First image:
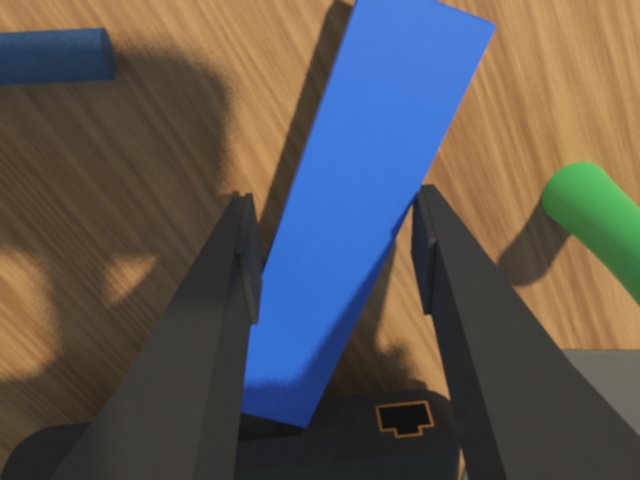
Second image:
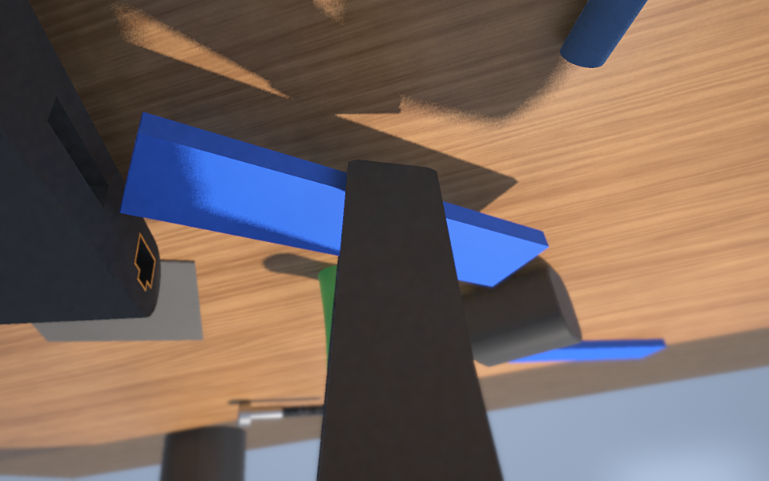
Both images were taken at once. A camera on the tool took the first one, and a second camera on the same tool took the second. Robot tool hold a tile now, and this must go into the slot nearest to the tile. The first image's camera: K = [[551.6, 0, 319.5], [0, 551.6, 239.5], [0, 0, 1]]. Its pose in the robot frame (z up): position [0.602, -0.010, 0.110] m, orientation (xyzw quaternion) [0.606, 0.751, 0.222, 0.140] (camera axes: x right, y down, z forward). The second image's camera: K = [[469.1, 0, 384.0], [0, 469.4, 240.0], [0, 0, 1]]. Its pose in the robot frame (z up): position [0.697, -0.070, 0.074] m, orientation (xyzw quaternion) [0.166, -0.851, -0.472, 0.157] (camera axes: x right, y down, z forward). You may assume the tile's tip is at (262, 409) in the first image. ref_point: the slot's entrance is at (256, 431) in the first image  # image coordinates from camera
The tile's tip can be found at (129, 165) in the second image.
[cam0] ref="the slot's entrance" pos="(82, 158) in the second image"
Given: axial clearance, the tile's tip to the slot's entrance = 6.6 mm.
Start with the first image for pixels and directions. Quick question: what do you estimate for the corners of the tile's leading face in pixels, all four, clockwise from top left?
(219, 391), (306, 412), (306, 428), (216, 406)
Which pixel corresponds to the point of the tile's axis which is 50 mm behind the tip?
(332, 239)
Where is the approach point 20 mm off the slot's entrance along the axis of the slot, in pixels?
(244, 371)
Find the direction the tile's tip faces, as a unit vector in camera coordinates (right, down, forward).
[-0.32, 0.82, 0.47]
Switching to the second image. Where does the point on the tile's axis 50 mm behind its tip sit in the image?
(373, 225)
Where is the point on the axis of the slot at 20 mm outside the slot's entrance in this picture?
(206, 159)
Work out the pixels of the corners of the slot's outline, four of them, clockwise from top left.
(56, 96), (108, 186), (103, 208), (47, 121)
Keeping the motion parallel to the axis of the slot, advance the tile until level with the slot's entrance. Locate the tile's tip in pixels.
(88, 165)
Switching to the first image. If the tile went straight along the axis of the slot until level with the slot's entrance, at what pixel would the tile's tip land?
(266, 428)
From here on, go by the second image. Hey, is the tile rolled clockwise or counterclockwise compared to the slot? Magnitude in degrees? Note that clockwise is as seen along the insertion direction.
clockwise, 3°
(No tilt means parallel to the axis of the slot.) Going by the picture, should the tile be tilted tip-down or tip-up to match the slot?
tip-down
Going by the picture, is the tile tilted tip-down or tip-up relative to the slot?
tip-up
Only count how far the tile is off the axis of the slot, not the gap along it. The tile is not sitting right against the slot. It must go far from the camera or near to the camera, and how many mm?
Near to the camera, by 2 mm.
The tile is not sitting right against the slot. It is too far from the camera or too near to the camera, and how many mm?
Too far from the camera, by 2 mm.
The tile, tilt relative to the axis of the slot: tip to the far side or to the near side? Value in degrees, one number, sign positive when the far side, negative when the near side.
-18
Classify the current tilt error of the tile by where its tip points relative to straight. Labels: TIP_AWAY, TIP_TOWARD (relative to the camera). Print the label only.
TIP_TOWARD
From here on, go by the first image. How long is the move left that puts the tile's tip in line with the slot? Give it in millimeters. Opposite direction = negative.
2
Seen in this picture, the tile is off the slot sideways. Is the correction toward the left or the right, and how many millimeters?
Toward the left, 2 mm
